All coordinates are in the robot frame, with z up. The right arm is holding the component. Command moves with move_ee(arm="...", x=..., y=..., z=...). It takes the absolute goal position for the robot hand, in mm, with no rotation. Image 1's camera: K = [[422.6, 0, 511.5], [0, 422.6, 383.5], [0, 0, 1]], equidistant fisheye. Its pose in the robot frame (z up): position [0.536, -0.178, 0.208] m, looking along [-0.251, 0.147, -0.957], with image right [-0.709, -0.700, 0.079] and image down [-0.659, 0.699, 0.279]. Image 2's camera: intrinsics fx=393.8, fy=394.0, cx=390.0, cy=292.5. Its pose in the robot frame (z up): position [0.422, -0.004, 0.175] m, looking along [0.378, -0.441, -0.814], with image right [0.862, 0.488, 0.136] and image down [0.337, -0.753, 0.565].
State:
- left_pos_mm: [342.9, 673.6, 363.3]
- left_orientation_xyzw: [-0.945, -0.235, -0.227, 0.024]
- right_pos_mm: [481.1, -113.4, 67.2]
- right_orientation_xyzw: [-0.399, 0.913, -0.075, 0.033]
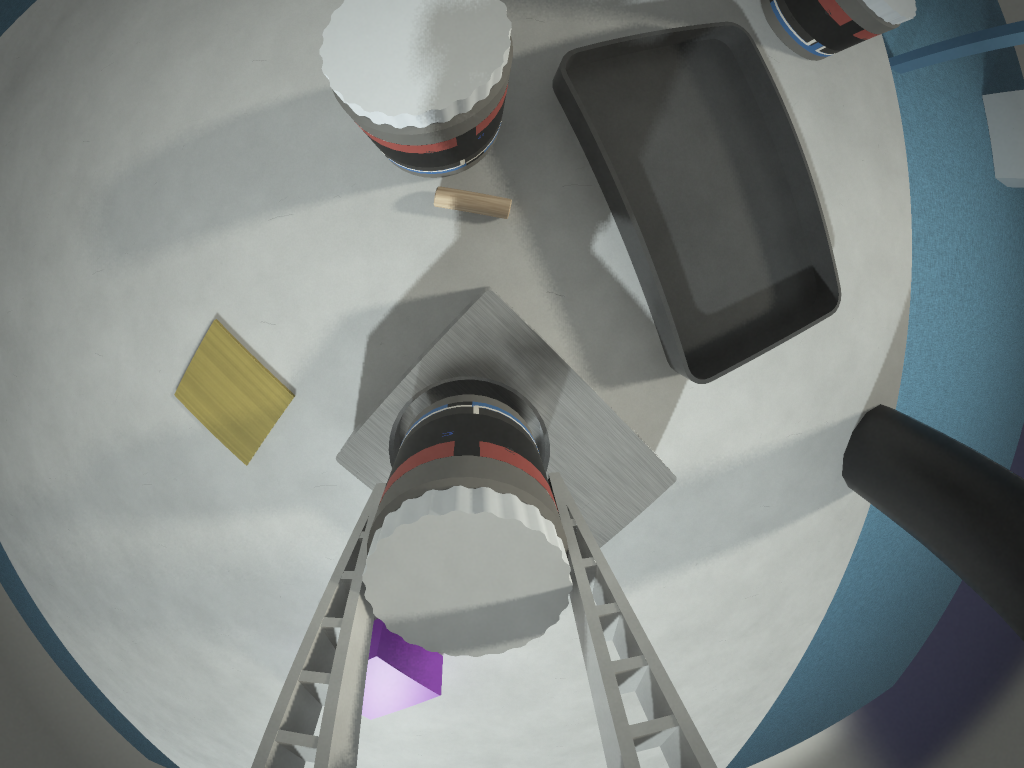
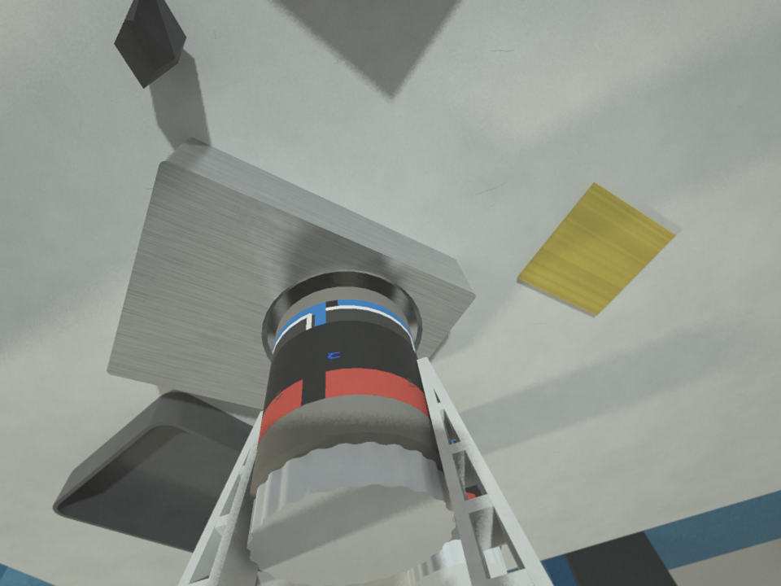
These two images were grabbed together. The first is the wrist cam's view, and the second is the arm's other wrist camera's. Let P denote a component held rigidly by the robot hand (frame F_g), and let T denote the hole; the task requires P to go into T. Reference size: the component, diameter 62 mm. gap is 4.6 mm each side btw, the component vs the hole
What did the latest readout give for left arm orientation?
[-0.945, -0.235, -0.227, 0.024]
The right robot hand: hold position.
move_ee(arm="right", x=481.1, y=-113.4, z=67.2)
